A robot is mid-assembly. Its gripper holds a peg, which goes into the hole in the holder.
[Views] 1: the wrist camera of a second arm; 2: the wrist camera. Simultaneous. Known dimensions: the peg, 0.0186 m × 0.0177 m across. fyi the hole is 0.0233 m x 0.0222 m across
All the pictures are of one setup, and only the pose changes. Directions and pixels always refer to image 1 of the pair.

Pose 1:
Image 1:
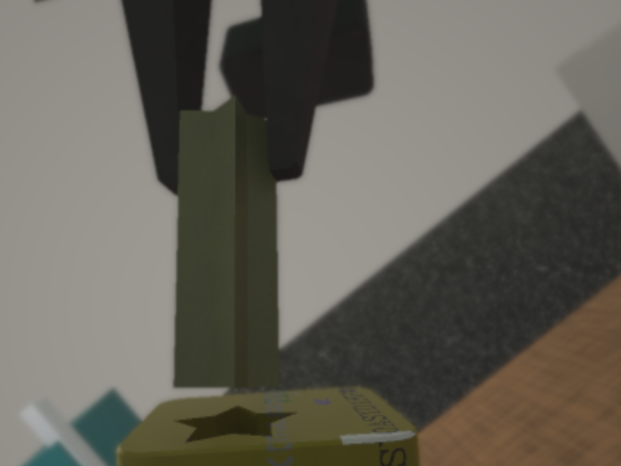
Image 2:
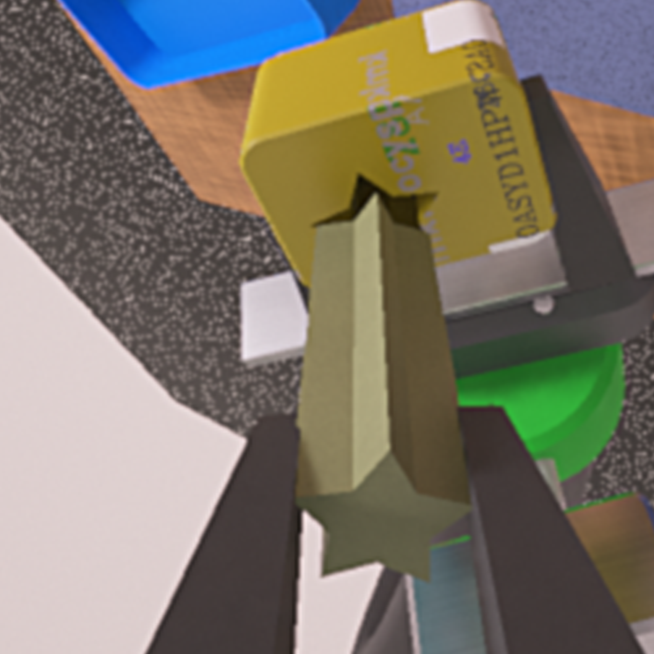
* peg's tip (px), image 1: (225, 387)
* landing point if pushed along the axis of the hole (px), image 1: (227, 420)

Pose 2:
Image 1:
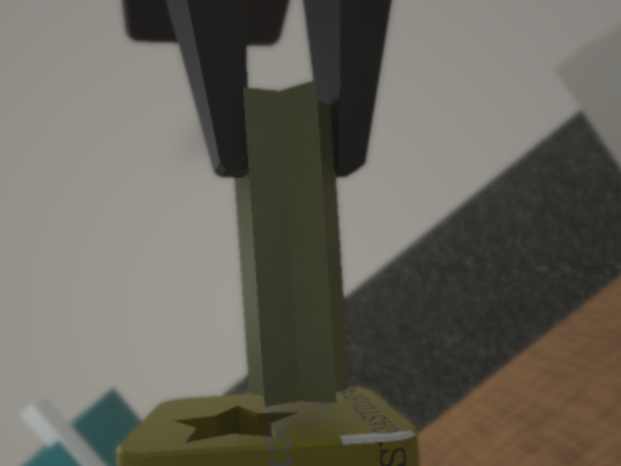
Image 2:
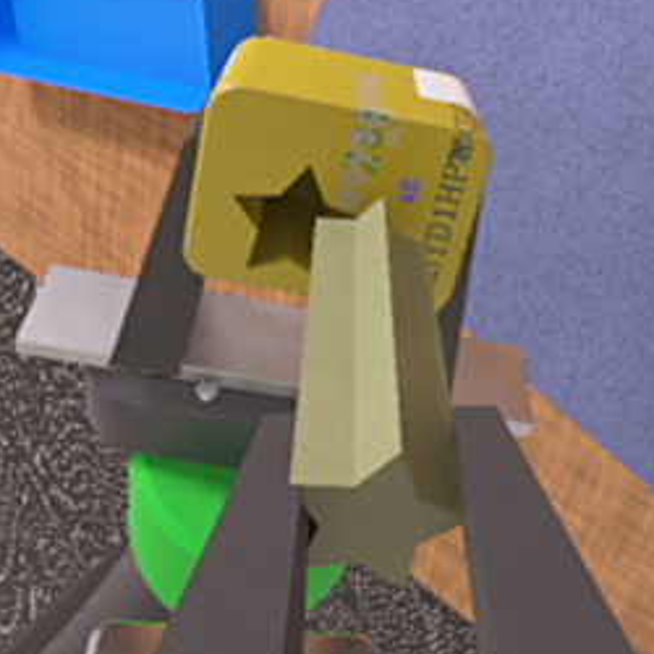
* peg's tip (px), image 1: (299, 394)
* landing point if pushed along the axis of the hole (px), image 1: (300, 416)
